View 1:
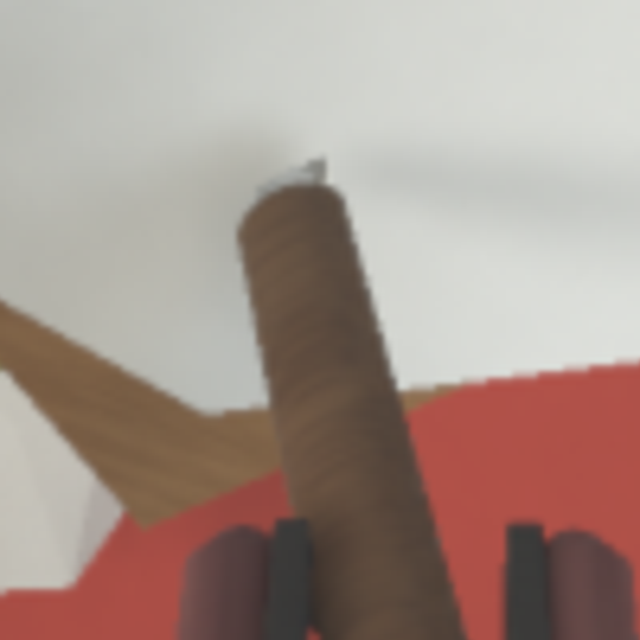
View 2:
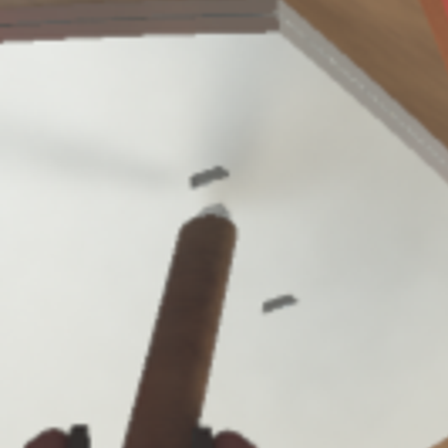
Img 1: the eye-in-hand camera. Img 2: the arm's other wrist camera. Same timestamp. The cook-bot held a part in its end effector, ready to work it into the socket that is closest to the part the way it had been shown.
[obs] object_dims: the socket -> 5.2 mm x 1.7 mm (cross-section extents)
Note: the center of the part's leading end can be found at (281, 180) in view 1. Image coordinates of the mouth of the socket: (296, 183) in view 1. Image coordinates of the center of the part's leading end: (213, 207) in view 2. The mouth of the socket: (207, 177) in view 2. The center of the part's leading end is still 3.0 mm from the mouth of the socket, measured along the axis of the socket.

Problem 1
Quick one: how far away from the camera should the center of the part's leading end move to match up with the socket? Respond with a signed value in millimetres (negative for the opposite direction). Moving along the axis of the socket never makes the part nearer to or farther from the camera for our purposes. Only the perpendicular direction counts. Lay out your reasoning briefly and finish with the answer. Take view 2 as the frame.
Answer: View 2: tip at (213, 207), socket at (207, 177)
View 1: tip at (281, 180), socket at (296, 183)
Let g be the gap along the axis, d the offset away from view 2's camera, and s the offset to the right in view 2
s ≈ 1.1 mm
In view 2 it looks 3.6 mm out along the axis: 0.57 g + 0.82 d - 0.01 s = 3.6
In view 1 it looks -0.3 mm out along the axis: 0.57 g - 0.82 d - 0.04 s = -0.3
Solving: g = 2.9 mm, d = 2.4 mm
=> -2.4
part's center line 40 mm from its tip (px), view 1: (381, 600)
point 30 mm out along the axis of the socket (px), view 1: (318, 484)
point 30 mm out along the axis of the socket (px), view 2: (192, 345)
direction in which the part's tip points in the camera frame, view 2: [0.21, -0.68, 0.70]
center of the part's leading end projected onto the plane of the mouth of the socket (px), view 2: (214, 193)
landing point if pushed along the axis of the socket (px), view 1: (279, 155)

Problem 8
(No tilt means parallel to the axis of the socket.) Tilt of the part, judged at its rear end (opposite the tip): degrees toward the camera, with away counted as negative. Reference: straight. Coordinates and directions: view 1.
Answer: 2°
